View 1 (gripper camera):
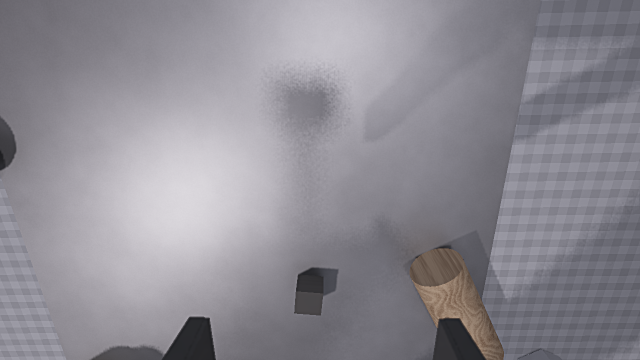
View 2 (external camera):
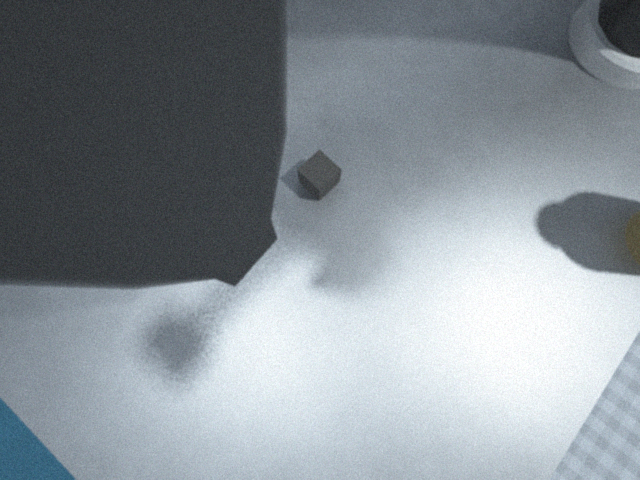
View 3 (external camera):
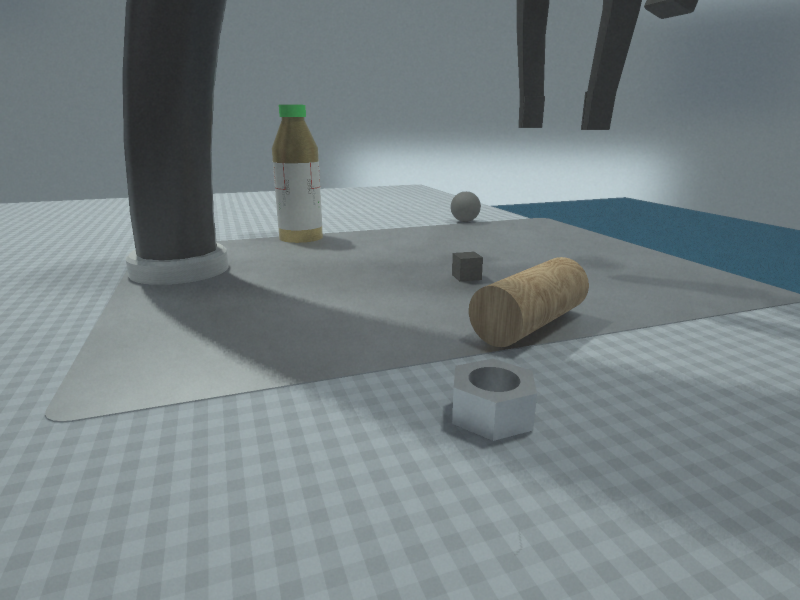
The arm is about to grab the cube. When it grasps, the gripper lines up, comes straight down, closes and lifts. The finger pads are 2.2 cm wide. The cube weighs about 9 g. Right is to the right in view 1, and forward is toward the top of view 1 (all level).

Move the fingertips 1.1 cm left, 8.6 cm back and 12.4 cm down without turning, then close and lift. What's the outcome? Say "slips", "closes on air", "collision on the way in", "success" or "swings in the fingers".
success
